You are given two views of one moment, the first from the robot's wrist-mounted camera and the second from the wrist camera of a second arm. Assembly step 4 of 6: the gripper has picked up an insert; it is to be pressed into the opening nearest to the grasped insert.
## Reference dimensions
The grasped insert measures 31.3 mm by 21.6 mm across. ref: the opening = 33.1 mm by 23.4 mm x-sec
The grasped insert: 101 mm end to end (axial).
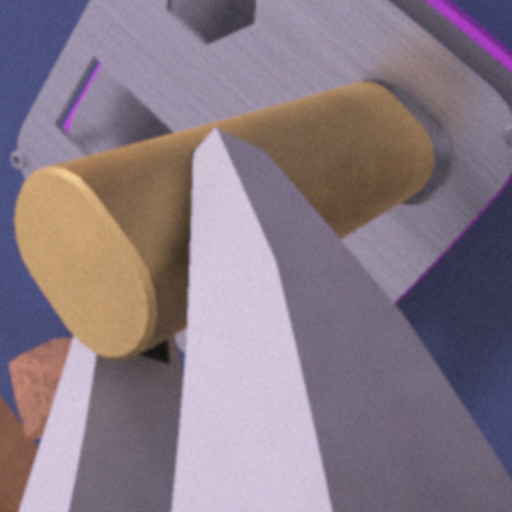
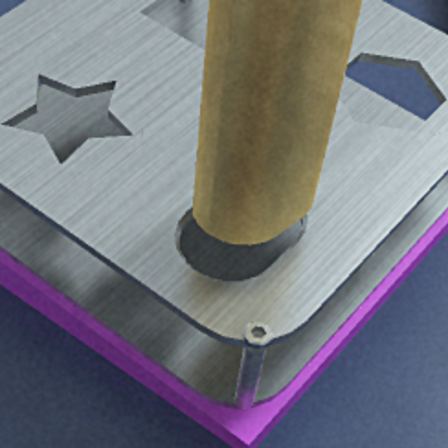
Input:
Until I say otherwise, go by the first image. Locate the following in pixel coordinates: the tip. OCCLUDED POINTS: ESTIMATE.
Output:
(380, 139)

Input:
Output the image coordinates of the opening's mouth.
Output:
(391, 142)

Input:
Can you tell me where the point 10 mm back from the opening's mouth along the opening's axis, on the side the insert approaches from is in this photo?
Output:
(379, 151)

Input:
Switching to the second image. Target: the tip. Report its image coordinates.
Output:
(253, 205)

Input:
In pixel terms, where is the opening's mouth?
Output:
(242, 226)

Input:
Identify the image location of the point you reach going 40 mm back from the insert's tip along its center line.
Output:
(282, 29)

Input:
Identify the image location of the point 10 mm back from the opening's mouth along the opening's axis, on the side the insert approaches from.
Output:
(246, 195)

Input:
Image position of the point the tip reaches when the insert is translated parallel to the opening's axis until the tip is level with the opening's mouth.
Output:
(250, 224)

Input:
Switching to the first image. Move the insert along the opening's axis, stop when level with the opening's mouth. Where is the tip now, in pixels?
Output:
(388, 134)

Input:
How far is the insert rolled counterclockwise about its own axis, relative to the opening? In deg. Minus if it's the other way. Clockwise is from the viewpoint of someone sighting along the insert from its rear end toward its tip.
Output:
-4.1

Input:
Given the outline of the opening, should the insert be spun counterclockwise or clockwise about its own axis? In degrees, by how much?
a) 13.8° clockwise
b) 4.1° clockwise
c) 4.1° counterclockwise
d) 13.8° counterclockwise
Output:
c

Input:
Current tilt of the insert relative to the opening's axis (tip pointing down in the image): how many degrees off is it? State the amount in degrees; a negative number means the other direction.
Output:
0.4

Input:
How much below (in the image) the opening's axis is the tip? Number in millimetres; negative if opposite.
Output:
-2.0

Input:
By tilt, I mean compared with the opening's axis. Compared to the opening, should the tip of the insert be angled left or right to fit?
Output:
Left.

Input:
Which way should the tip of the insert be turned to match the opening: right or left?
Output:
Left

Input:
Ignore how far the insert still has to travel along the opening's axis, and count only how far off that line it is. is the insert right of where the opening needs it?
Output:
no

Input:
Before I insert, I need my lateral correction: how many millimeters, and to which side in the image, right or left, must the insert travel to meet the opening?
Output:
1.0 mm, right

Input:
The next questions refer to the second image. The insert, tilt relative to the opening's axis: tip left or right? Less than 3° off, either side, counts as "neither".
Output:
neither

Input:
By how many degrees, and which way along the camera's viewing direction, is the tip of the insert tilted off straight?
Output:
7.1° toward the camera

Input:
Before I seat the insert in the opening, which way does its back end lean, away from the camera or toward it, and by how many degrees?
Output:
Away from the camera, by 7.1 degrees.
